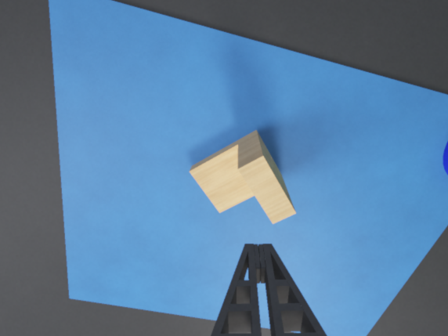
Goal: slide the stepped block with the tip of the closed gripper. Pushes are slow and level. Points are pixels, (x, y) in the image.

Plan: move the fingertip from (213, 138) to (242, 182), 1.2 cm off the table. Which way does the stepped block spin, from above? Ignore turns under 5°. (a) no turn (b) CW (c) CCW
c
